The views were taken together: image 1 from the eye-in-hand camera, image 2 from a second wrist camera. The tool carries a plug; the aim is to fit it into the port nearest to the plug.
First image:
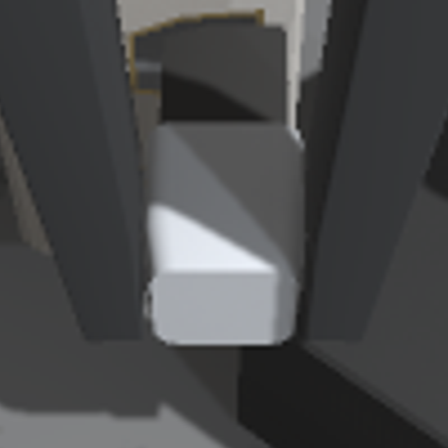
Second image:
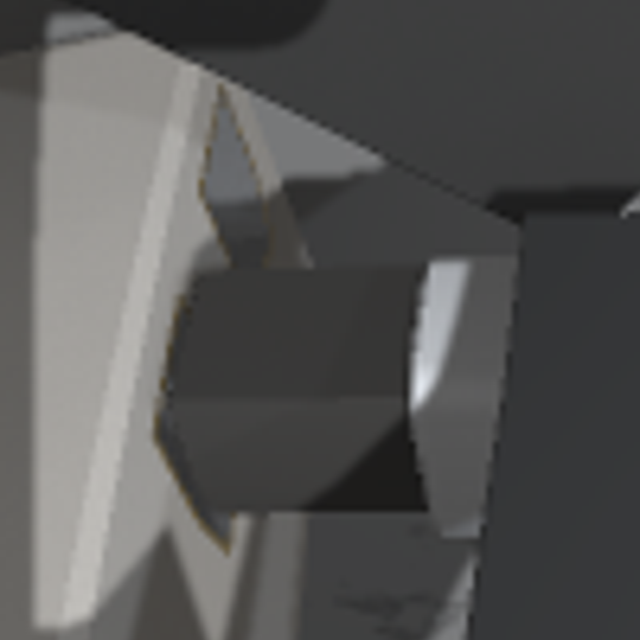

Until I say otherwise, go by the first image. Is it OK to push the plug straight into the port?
Not yet. Swing the plug's rear end 6.5 degrees right and 4.4 degrees away from the camera, pivoting on its leading end. Shift the plug 0.0034 m left. Then guide it straight in.

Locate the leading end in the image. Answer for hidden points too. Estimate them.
[224, 62]

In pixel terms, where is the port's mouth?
[195, 57]

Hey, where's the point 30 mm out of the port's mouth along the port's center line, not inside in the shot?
[224, 251]

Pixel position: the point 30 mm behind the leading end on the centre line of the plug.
[224, 248]

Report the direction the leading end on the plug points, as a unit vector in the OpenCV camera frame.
[0.00, -0.89, 0.46]

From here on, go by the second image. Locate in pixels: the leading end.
[203, 403]

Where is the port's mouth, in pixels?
[201, 435]

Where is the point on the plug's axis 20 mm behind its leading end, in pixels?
[463, 398]

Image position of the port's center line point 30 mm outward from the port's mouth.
[583, 376]

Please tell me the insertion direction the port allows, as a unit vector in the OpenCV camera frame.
[-0.98, 0.16, 0.08]

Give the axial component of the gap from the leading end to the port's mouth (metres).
0.0013 m

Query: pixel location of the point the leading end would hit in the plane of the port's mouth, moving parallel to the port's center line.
[187, 405]

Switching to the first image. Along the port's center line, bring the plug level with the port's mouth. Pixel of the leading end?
[222, 54]
